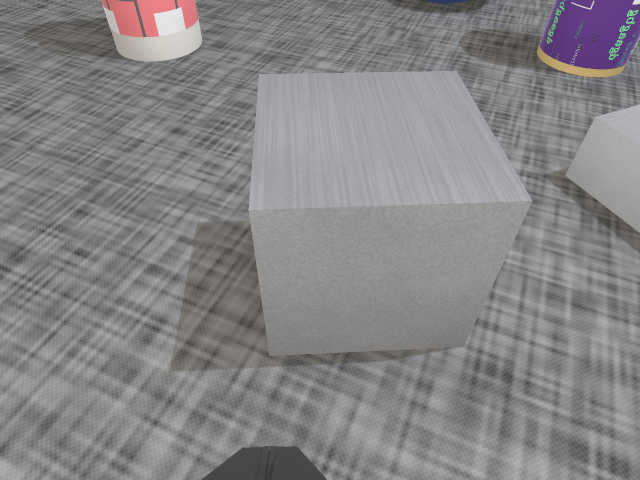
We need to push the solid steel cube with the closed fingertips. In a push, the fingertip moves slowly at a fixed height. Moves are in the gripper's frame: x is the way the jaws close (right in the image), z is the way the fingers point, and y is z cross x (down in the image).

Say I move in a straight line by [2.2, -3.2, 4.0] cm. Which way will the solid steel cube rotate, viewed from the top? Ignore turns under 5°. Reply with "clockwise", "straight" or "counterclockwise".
straight

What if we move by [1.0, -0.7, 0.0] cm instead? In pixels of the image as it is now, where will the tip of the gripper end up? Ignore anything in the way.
[310, 426]

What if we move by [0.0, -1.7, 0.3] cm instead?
[269, 384]
